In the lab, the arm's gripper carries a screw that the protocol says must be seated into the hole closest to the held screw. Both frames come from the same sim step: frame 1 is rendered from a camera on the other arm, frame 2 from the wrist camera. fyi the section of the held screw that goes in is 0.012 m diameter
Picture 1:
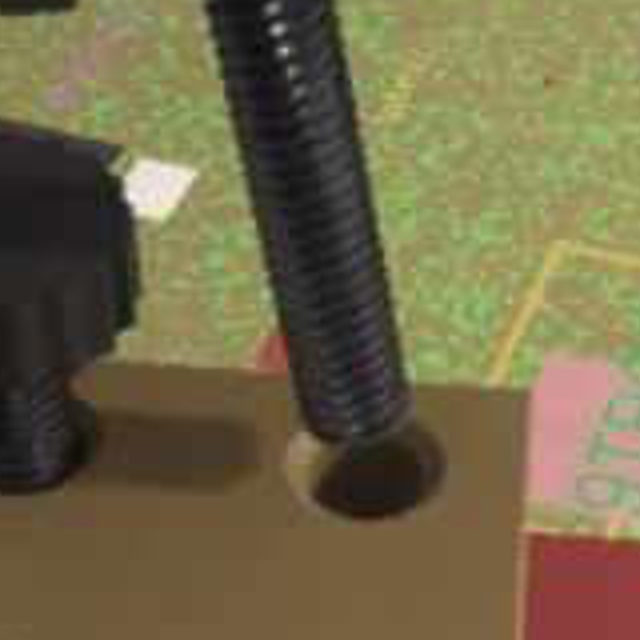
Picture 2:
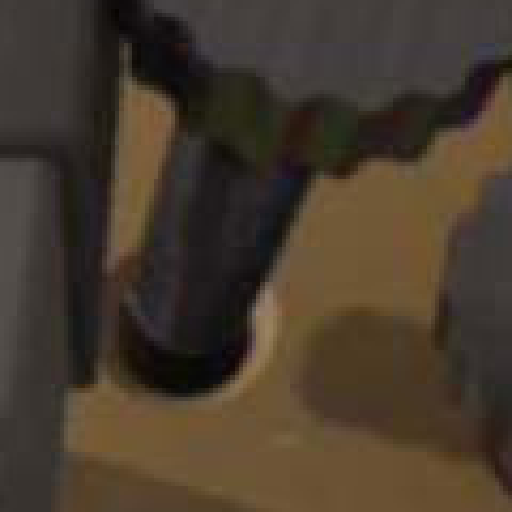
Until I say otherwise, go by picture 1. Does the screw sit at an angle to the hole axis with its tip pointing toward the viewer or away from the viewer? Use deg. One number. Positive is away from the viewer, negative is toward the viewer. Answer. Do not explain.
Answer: -4
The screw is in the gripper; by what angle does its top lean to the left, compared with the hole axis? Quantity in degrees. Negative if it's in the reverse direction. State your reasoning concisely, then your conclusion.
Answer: Tip at [357, 415]
30 mm back along its center line: [306, 173]
If it were straight, that would be at [358, 181]
The difference has a component of 52.4 px to the left
At about 10.5 px/mm, that's 52.4 / 10.5 = 5.0 mm
Its top leans asin(5.0 / 30) = 10° that way, so its tip points to the right
Answer: 10
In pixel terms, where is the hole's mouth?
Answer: [365, 463]
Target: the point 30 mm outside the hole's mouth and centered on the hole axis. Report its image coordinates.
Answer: [367, 241]
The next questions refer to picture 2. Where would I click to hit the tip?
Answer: [191, 292]
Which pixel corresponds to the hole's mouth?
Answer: [184, 319]
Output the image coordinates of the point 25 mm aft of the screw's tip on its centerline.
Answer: [229, 189]
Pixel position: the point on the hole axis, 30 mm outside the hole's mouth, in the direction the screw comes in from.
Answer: [174, 168]
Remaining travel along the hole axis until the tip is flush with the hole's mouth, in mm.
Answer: 6.9 mm
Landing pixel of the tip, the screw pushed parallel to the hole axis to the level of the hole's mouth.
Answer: [193, 323]
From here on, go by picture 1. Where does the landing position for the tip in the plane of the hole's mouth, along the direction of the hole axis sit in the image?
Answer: [357, 462]
